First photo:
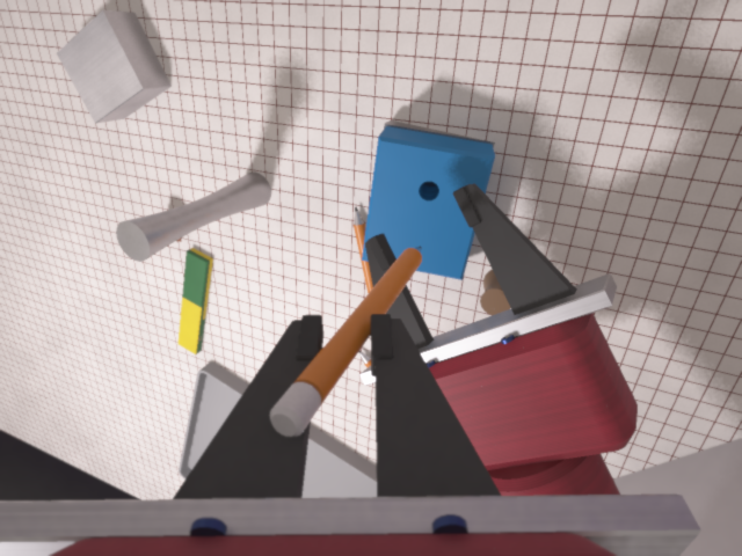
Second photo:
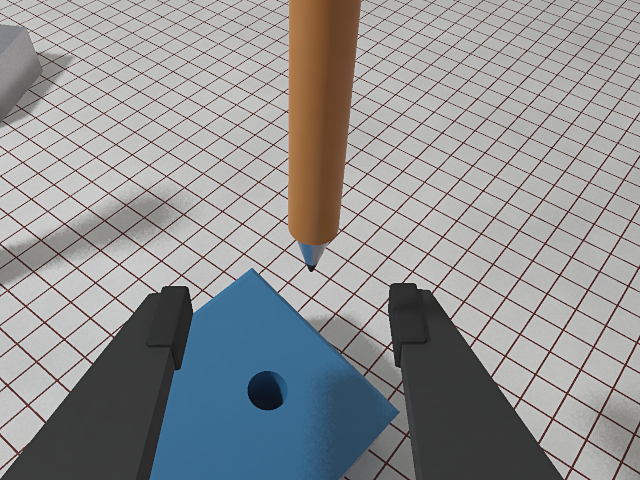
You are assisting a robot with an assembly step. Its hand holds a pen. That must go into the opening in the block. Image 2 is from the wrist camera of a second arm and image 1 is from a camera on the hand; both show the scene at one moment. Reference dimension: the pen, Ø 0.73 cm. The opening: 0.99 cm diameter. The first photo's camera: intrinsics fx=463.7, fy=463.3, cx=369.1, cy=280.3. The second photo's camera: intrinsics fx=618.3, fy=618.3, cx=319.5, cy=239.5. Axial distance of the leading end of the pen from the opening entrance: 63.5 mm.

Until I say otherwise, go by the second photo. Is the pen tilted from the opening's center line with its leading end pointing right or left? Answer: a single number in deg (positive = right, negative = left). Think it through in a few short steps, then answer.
Leading end at (311, 270)
30 mm back along its center line: (319, 117)
If it were straight, that would be at (354, 145)
The difference has a component of 43.1 px left
At about 8.55 px/mm, that's 43.1 / 8.55 = 5.0 mm
Its rear end leans asin(5.0 / 30) = 10° that way, so its leading end points right
Answer: +10

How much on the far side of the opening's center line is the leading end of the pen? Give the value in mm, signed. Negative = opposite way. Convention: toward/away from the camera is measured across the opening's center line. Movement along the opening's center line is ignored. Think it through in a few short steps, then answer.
The second photo: leading end at (311, 270), opening at (267, 390)
The first photo: leading end at (420, 247), opening at (428, 191)
Let g be the gap along the axis, d the offset away from the second photo's camera, and s the offset to the right in the second photo
s ≈ 0.5 mm
In the second photo it looks 19.3 mm out along the axis: 0.32 g + 0.95 d = 19.3
In the first photo it looks 20.0 mm out along the axis: 0.3 g - 0.84 d - 0.45 s = 20.0
Solving: g = 64.0 mm, d = -1.2 mm
Answer: -1.2

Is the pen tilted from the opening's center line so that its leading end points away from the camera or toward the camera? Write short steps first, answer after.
If it were straight, the pen would be seen about 30° from end-on
It's seen about 37° from end-on
Its rear end leans 37 - 30 = 7° away from the camera, so its leading end points toward the camera
Answer: toward

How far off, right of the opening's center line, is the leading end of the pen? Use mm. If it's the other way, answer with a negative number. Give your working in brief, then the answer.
Leading end at (311, 270), opening at (267, 390)
Gap along the axis ≈ 63.5 mm
Pushed straight in, it lands at (267, 395)
Its miss has a component of 1.9 px right
Scale that way ≈ 4.13 px/mm
Offset = 1.9 / 4.13 = 0.5 mm
Answer: +0.5
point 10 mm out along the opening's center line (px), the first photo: (427, 197)
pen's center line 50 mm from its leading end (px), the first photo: (370, 311)
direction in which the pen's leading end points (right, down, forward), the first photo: [0.36, -0.41, 0.84]
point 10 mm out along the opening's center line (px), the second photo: (272, 376)
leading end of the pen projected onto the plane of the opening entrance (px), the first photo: (430, 193)
